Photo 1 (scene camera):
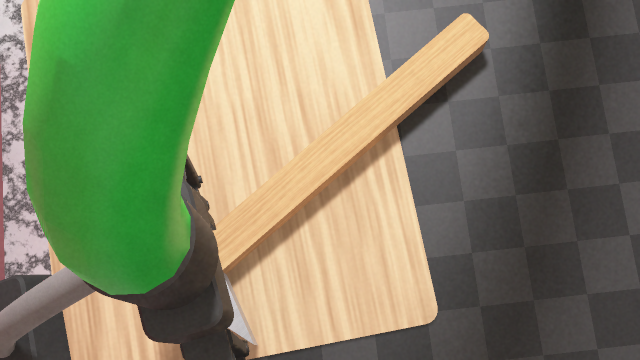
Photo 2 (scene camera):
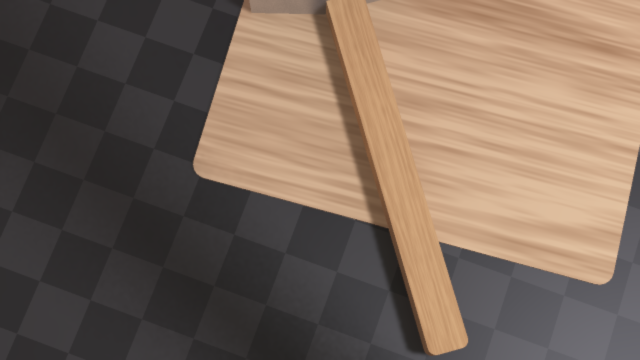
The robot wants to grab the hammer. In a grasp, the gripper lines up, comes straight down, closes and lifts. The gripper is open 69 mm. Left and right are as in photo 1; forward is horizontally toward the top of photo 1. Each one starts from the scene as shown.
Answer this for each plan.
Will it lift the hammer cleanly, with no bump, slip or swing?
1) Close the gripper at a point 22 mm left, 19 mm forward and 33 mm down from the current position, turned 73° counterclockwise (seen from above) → No.
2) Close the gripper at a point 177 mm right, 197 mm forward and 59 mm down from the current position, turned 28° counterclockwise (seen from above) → No.
